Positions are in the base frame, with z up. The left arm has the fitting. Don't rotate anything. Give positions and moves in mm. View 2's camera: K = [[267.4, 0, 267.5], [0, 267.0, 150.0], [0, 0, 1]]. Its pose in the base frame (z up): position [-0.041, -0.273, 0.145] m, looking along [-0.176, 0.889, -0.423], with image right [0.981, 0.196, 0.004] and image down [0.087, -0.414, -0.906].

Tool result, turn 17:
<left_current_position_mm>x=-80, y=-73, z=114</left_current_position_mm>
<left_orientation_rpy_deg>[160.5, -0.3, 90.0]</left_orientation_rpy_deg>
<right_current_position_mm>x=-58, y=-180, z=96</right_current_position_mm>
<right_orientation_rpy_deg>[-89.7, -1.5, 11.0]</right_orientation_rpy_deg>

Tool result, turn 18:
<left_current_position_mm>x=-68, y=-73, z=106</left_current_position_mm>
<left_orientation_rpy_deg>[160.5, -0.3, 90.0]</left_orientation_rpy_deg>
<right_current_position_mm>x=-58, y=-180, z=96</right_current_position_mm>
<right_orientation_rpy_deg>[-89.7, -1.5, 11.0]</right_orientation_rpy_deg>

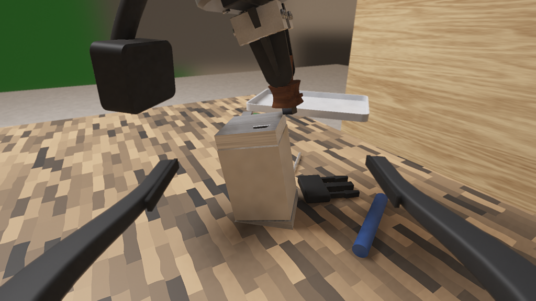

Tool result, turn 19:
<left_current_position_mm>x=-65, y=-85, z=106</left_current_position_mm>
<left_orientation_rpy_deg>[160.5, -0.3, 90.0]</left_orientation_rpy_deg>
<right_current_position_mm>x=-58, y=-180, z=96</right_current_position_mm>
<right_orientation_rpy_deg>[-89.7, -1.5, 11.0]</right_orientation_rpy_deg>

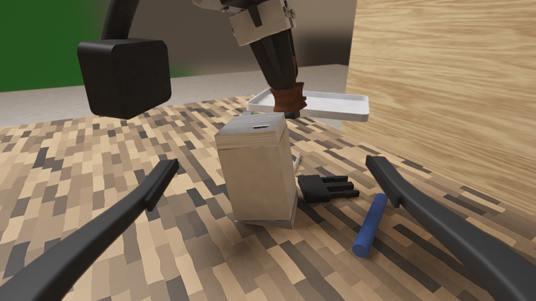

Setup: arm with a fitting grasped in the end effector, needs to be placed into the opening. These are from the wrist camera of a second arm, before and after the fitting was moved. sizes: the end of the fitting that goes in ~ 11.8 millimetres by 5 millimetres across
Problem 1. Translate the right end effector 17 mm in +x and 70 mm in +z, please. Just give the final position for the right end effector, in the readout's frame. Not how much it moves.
x=-41, y=-180, z=166
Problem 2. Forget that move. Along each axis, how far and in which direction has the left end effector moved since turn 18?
x=3, y=-12, z=0
